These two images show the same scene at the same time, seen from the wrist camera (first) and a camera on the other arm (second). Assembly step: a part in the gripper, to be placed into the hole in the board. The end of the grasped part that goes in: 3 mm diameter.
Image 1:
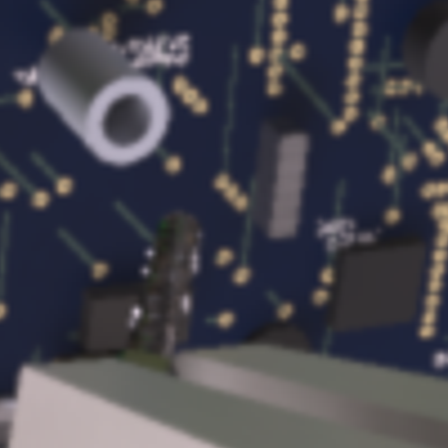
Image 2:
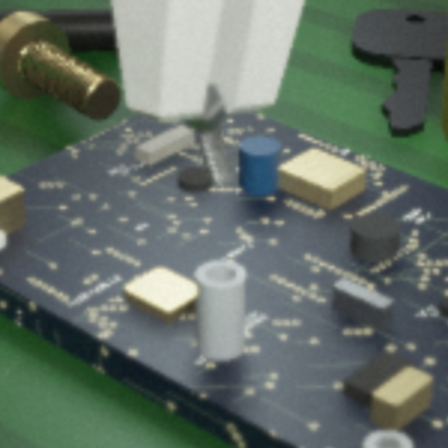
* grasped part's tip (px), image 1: [179, 229]
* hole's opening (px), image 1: [127, 120]
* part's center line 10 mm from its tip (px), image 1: [155, 332]
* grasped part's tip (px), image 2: [220, 177]
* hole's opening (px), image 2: [220, 274]
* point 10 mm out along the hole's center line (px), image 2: [221, 205]
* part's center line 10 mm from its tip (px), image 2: [209, 133]
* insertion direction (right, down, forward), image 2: [-0.01, 0.87, 0.49]
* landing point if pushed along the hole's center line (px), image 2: [219, 284]
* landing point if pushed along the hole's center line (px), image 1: [101, 143]
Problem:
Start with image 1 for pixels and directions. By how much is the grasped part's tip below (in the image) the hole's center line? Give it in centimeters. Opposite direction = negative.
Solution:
0.2
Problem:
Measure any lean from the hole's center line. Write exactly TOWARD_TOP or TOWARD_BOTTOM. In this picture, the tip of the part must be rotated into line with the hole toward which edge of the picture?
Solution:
TOWARD_BOTTOM
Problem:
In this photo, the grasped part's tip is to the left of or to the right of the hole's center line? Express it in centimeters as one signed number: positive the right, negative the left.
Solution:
-0.2
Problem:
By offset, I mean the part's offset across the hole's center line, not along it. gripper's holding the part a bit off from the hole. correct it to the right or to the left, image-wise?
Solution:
to the right
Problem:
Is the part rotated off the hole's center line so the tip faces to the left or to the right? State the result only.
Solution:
right
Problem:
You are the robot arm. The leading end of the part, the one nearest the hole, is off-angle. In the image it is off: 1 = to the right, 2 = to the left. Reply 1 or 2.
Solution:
1
